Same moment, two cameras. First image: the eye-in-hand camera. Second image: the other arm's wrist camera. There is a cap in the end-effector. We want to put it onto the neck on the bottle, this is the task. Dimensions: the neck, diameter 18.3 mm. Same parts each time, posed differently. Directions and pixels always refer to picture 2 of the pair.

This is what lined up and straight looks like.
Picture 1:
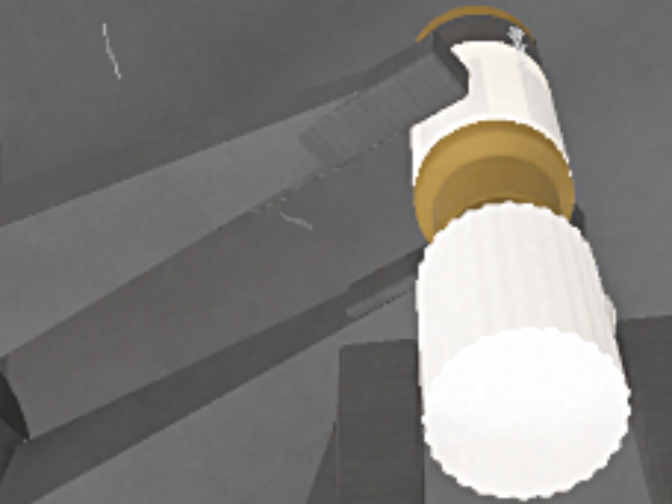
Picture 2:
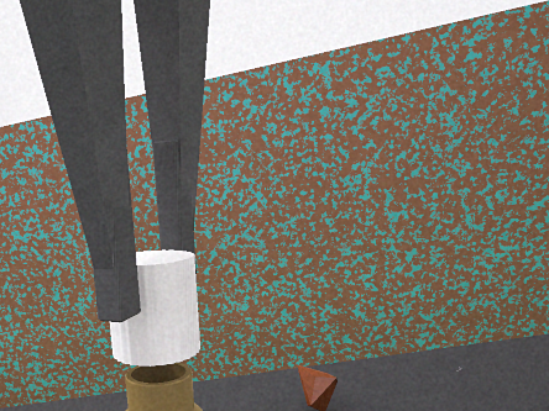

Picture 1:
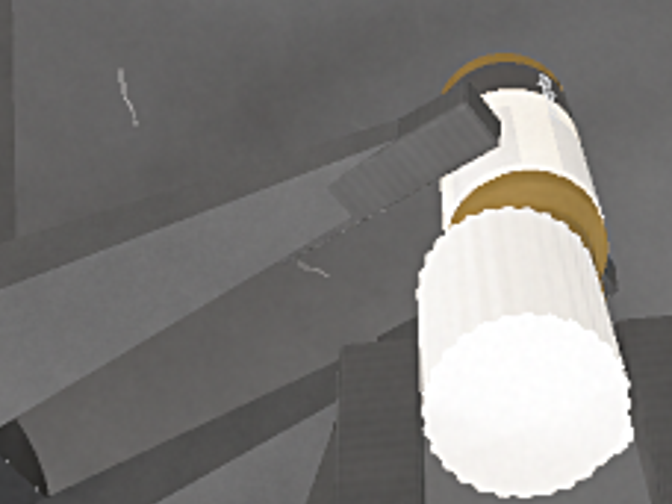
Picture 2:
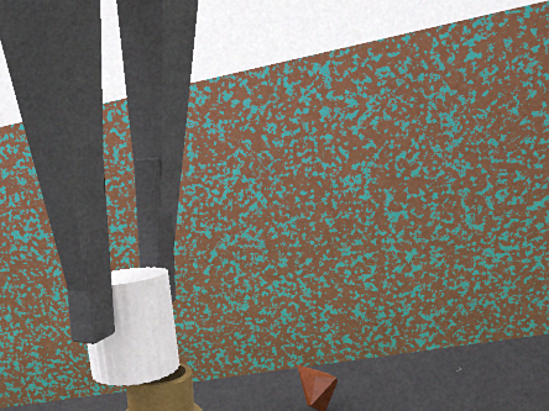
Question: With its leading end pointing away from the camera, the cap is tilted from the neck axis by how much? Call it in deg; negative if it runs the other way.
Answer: -2
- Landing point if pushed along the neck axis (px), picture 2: (136, 375)
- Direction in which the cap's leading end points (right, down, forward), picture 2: [0.13, 0.98, 0.16]

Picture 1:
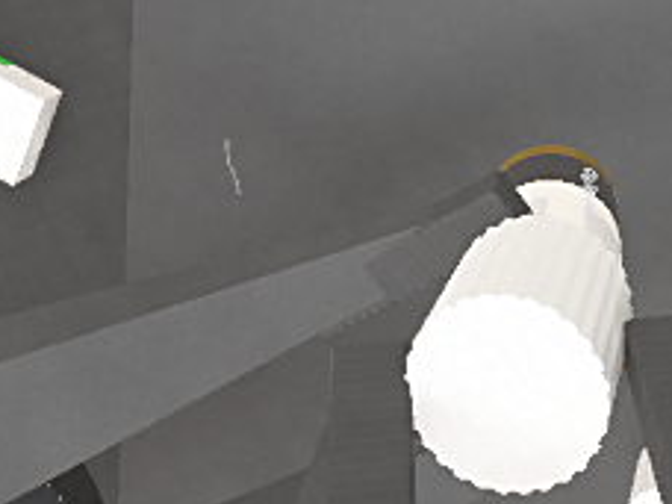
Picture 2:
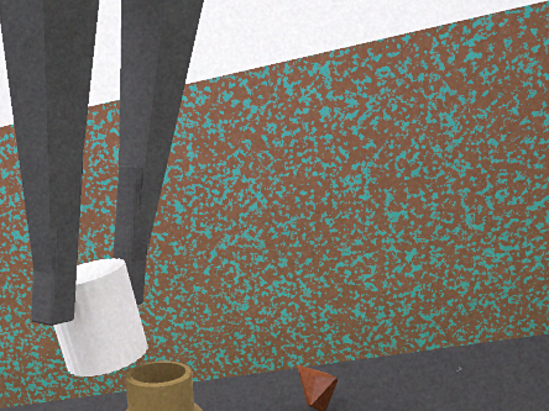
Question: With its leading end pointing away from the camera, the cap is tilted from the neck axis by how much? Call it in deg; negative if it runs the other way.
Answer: +3
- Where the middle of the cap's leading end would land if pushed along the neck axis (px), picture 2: (108, 365)
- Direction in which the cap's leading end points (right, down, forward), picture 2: [0.24, 0.94, 0.25]

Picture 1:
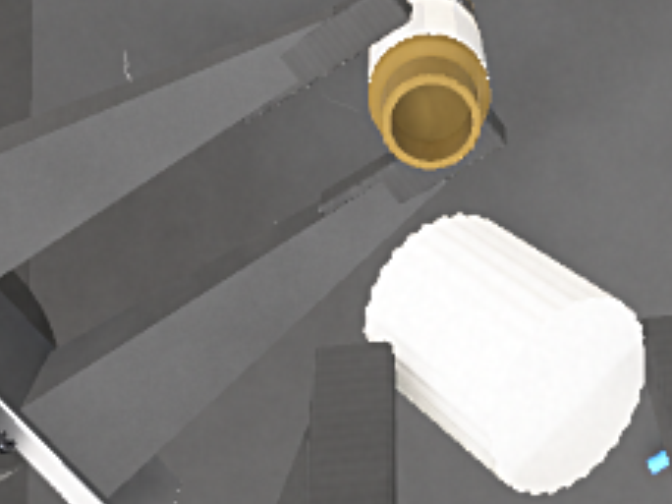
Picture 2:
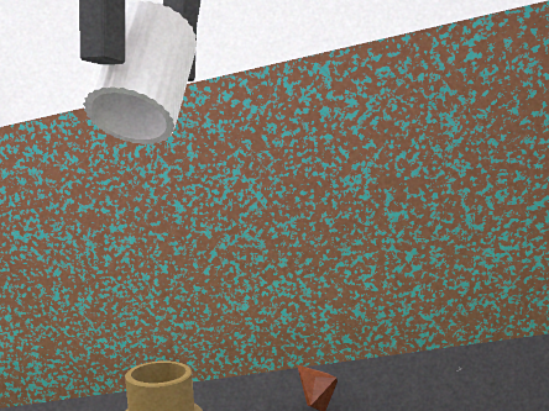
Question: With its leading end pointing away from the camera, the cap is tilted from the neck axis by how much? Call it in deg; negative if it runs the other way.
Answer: -28
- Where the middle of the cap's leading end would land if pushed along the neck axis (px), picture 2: (150, 371)
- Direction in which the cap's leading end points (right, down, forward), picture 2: [-0.24, 0.93, -0.29]

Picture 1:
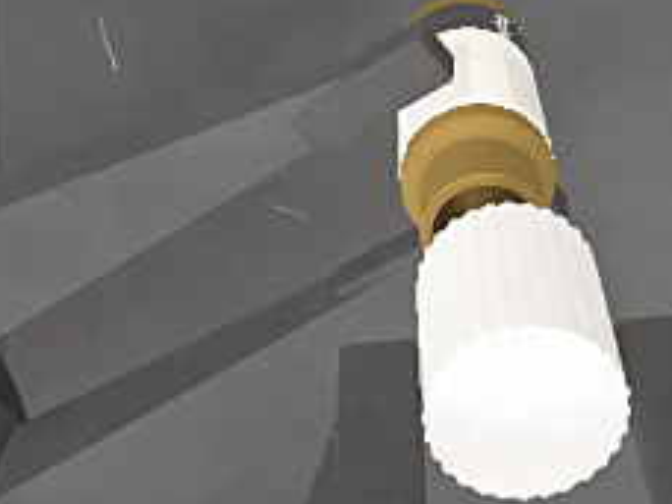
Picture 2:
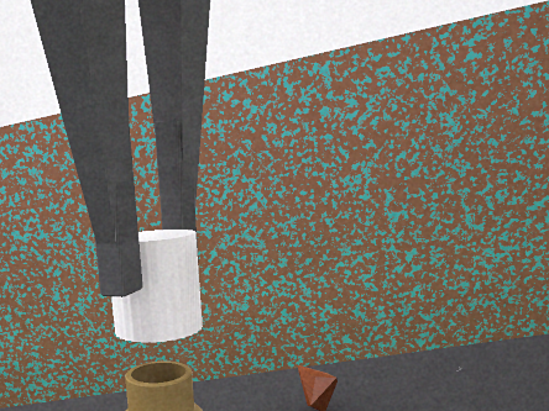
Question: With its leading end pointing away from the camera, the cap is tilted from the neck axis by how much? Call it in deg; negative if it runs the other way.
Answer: 0
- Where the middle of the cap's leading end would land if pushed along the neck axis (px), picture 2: (162, 369)
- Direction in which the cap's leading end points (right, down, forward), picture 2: [0.08, 0.98, 0.18]

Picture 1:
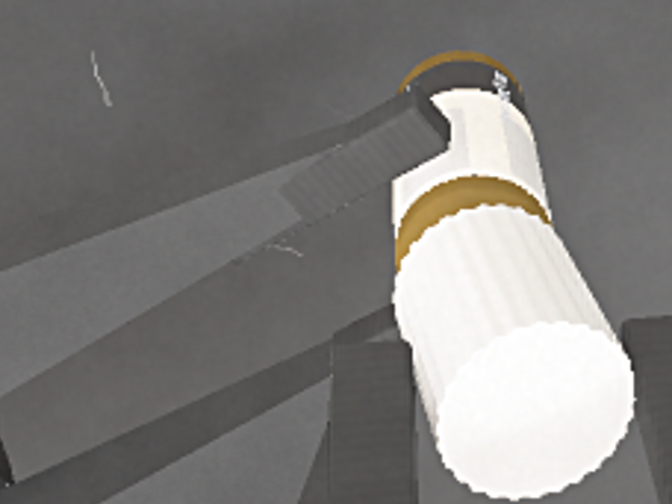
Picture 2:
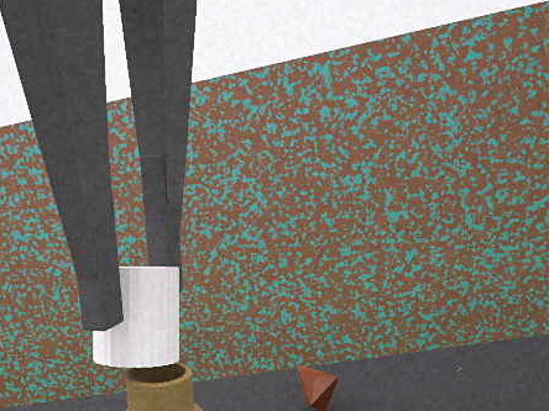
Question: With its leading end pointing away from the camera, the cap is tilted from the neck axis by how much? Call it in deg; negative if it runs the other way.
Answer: -9
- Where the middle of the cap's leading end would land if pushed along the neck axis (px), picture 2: (137, 369)
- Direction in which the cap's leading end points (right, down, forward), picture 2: [0.00, 1.00, 0.03]
